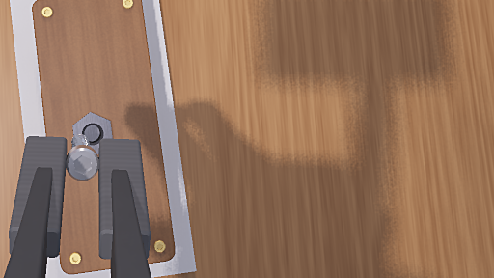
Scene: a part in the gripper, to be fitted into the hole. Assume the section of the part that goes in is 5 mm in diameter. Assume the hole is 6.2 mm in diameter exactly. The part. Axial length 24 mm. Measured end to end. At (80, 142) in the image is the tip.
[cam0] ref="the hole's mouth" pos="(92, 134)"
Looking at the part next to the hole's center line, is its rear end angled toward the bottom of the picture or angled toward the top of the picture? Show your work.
Tip at (80, 142)
20 mm back along its center line: (82, 160)
If it were straight, that would be at (81, 146)
The difference has a component of 14.4 px toward the bottom of the picture
At about 4.28 px/mm, that's 14.4 / 4.28 = 3.4 mm
Its rear end leans asin(3.4 / 20) = 10° that way, so its tip points toward the top of the picture
So: down
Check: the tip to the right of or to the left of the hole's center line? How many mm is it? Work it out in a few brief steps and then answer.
Tip at (80, 142), hole at (92, 134)
Gap along the axis ≈ 54.5 mm
Pushed straight in, it lands at (78, 136)
Its miss has a component of 14.1 px left
Scale that way ≈ 2.8 px/mm
Offset = 14.1 / 2.8 = 5.0 mm
So: 5.0 mm left
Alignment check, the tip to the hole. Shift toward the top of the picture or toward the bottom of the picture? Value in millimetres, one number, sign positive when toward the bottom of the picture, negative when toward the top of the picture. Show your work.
Tip at (80, 142), hole at (92, 134)
Gap along the axis ≈ 54.5 mm
Pushed straight in, it lands at (78, 136)
Its miss has a component of 2.4 px toward the bottom of the picture
Scale that way ≈ 2.84 px/mm
Offset = 2.4 / 2.84 = 0.8 mm
So: -0.8
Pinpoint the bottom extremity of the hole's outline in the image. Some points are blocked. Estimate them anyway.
(92, 142)
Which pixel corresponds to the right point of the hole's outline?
(101, 134)
